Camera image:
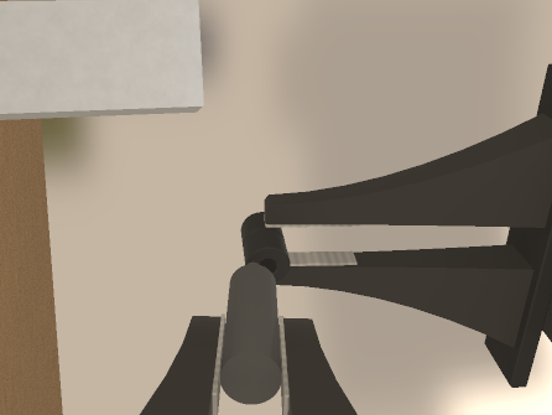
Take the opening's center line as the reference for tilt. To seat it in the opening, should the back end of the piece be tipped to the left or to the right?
right
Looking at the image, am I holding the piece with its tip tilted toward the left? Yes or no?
No
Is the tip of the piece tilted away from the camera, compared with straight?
Yes
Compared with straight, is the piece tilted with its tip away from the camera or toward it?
It's tilted with its tip away from the camera.
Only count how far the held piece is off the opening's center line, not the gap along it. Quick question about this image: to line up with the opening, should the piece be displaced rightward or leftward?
It should be displaced rightward.
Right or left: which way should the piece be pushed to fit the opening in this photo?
It should be pushed to the right.
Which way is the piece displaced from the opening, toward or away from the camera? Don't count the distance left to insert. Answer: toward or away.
toward
